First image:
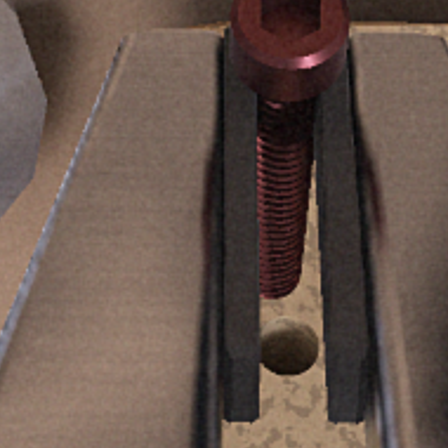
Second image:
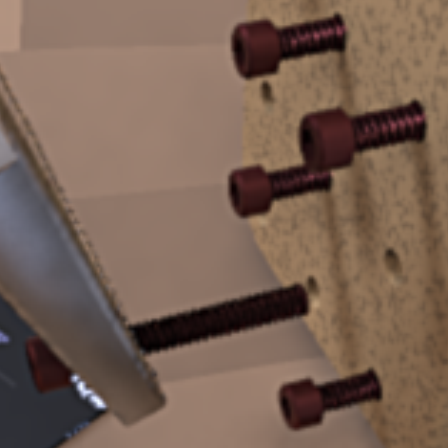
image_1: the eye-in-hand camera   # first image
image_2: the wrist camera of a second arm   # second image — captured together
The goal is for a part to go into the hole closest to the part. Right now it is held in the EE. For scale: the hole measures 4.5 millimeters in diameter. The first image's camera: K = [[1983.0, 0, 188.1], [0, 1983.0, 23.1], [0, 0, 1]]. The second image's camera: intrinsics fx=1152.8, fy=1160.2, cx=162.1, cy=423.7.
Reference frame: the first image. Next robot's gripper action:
Shift the part 1.5 mm to the right. Then slide it straight in.
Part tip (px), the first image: (271, 273)
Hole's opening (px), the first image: (287, 346)
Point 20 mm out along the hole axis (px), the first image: (299, 221)
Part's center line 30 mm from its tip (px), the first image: (288, 33)
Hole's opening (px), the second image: (393, 267)
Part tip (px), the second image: (303, 299)
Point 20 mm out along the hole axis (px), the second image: (233, 306)
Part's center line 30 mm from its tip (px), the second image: (49, 362)
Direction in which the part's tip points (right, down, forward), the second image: [0.95, -0.25, 0.20]
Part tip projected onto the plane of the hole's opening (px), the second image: (398, 275)
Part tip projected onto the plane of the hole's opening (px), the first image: (266, 344)
